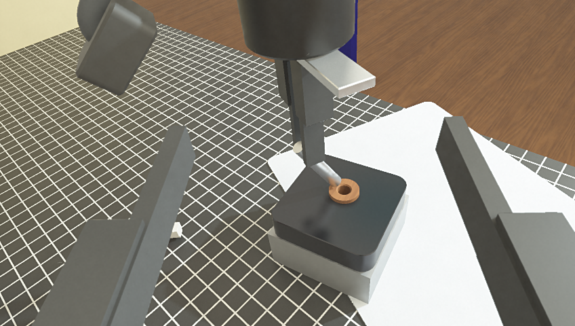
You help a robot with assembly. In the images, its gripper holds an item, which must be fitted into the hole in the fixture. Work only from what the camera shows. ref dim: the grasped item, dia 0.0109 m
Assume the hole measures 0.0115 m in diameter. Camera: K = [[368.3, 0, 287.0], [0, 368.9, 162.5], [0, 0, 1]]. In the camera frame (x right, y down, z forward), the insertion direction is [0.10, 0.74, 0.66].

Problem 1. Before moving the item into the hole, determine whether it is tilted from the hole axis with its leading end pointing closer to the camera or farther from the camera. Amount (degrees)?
Farther, 14°
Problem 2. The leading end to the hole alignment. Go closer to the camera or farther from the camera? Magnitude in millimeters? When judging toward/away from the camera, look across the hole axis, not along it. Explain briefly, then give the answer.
Leading end at (335, 181), hole at (344, 189)
Gap along the axis ≈ 2.9 mm
Pushed straight in, it lands at (335, 183)
Its miss has a component of 5.5 px farther from the camera
Scale that way ≈ 0.82 px/mm
Offset = 5.5 / 0.82 = 6.7 mm
Answer: Closer, 6.7 mm
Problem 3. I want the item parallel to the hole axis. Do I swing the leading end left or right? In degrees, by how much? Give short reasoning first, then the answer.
Leading end at (335, 181)
50 mm back along its center line: (305, 153)
If it were straight, that would be at (334, 137)
The difference has a component of 29.4 px left
At about 1.26 px/mm, that's 29.4 / 1.26 = 23.3 mm
Its top leans asin(23.3 / 50) = 28° that way, so its leading end points right
Answer: Left, 28°
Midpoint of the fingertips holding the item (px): (309, 156)
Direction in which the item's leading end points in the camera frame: [0.57, 0.48, 0.66]
